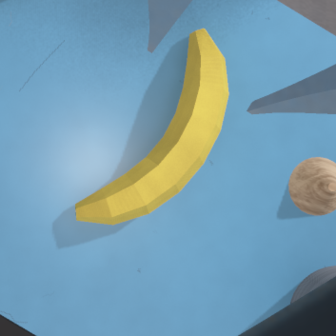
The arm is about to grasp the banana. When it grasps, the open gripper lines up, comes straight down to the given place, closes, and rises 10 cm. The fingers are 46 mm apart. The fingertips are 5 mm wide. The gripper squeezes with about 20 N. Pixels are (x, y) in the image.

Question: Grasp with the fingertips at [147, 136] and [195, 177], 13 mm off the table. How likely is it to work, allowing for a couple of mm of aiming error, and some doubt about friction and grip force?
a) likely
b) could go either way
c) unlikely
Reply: a
